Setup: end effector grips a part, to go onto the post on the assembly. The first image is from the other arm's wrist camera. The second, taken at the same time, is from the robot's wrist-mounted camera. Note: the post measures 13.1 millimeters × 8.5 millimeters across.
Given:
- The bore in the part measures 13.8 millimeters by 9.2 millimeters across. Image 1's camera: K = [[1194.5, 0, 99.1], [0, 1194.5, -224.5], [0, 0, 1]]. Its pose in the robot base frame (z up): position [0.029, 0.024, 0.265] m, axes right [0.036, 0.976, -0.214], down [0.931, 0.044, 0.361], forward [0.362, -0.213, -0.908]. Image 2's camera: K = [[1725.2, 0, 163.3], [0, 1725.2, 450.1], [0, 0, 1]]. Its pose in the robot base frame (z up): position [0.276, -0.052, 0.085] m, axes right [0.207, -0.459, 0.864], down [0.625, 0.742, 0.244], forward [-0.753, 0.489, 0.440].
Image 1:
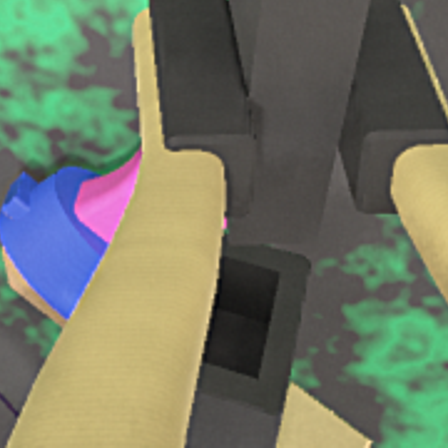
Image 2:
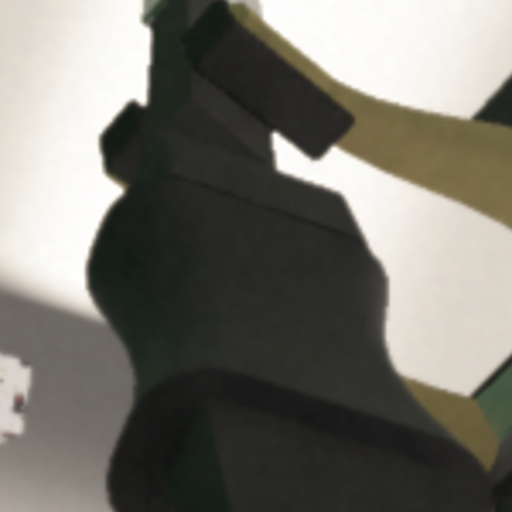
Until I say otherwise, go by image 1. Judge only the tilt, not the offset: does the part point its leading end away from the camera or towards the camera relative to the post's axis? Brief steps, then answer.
Leading end at [230, 311]
20 mm back along its center line: [216, 404]
If it were straight, that would be at [219, 389]
The difference has a component of 15.9 px towards the camera
At about 8.14 px/mm, that's 15.9 / 8.14 = 2.0 mm
Its back end leans asin(2.0 / 20) = 6° that way, so its leading end points away from the camera
Answer: away

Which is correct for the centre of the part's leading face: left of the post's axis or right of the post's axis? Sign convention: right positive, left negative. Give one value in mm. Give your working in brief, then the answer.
Leading end at [230, 311], post at [263, 183]
Gap along the axis ≈ 26.5 mm
Pushed straight on, it lands at [249, 182]
Its miss has a component of 14.2 px left
Scale that way ≈ 10.06 px/mm
Offset = 14.2 / 10.06 = 1.4 mm
Answer: -1.4

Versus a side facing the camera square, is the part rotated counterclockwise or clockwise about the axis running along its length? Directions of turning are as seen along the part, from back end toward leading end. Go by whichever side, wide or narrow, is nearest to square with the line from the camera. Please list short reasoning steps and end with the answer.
Across its leading end, its midline runs from [164, 291] to [298, 332]
Square to the camera, that would run from [163, 296] to [299, 327]
So it's rolled about 4° counterclockwise
Answer: counterclockwise

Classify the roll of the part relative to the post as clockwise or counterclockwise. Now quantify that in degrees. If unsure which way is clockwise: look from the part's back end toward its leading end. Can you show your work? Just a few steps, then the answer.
Across its leading end, its midline runs from [164, 291] to [298, 332]
Matched to the post, that would run from [162, 312] to [298, 310]
So it's rolled about 19° counterclockwise
Answer: counterclockwise, 19°

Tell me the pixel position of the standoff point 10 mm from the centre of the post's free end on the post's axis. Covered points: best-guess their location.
[255, 236]

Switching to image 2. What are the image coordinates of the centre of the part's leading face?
[222, 232]

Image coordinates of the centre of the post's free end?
[210, 163]

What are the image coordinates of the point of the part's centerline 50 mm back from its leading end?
[299, 486]

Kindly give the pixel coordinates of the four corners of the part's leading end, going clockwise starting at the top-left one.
[154, 124], [349, 193], [286, 333], [97, 271]

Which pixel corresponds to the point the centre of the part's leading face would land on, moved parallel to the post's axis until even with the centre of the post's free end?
[218, 153]

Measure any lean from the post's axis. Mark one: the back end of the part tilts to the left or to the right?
right

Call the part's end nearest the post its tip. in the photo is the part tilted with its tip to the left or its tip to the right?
left
